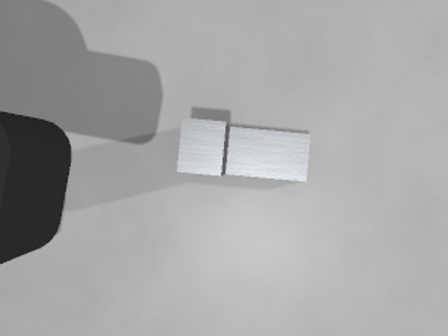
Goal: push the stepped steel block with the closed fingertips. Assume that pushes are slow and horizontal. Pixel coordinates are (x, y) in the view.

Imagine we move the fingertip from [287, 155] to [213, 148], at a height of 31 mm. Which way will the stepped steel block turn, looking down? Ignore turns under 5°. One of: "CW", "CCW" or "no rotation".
no rotation
